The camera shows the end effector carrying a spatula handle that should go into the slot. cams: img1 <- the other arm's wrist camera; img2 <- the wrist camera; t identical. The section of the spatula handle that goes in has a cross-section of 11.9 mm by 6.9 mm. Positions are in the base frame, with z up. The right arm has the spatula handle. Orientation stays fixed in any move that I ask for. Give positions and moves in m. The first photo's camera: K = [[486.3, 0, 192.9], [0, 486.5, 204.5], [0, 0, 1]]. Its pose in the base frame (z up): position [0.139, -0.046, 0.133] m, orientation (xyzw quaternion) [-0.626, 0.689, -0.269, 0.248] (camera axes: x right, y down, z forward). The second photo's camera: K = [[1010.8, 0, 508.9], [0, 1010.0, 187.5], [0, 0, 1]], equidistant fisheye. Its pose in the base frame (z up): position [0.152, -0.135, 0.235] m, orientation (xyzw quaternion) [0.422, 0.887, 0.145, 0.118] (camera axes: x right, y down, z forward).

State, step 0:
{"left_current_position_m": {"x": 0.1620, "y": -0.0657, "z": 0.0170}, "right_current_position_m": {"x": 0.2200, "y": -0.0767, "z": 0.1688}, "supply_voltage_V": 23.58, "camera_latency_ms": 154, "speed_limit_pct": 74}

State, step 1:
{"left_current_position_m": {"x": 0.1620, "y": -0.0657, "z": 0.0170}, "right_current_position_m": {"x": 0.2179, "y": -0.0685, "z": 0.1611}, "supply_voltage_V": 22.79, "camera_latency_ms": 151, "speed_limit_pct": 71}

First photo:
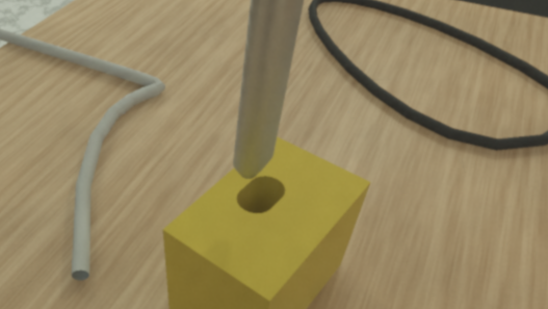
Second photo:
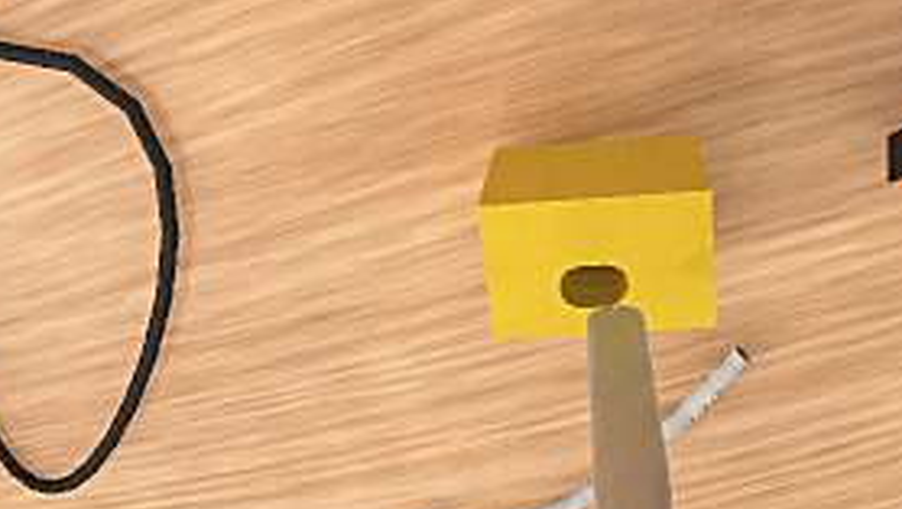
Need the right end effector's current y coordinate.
-0.0685 m
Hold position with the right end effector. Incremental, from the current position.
{"x": 0.0000, "y": 0.0000, "z": 0.0000}
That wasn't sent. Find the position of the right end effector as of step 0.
{"x": 0.2200, "y": -0.0767, "z": 0.1688}
